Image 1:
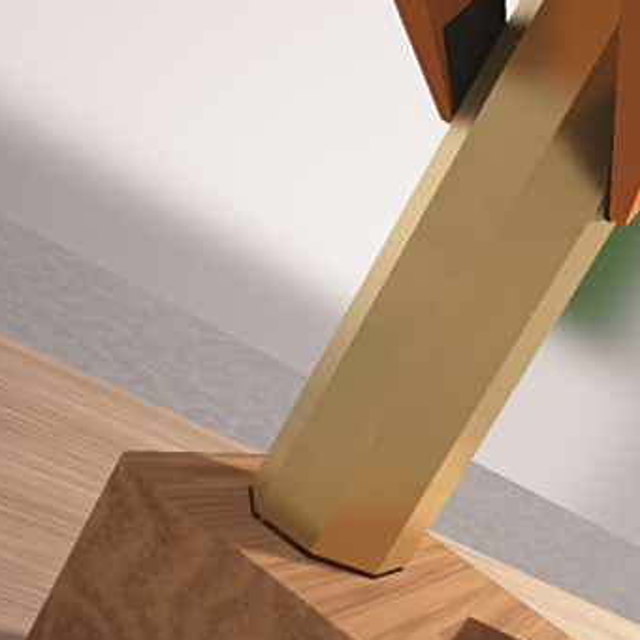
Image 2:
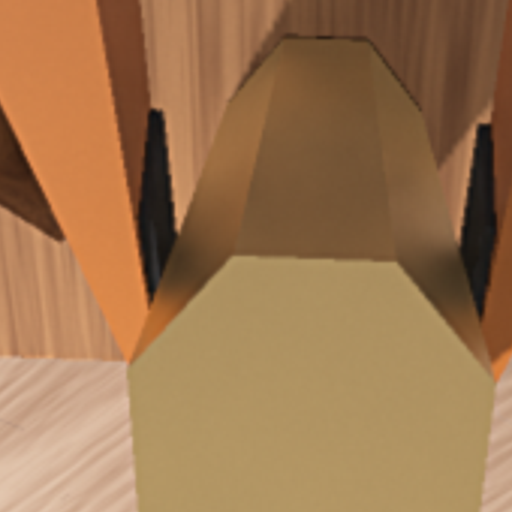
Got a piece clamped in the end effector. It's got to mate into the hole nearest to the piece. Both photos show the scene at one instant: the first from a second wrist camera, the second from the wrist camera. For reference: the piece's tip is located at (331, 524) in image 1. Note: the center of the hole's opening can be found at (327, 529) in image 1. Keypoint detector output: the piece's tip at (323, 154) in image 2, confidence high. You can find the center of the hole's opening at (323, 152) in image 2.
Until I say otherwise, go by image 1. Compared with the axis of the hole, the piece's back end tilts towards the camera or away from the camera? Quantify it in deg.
0 degrees

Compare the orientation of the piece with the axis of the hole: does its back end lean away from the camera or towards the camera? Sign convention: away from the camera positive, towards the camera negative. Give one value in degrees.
0
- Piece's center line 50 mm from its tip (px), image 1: (446, 326)
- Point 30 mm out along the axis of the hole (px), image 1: (395, 413)
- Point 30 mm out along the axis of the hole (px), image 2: (322, 192)
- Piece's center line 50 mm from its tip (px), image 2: (320, 226)
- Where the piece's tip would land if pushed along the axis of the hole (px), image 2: (323, 152)
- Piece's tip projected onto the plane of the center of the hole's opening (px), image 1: (328, 529)
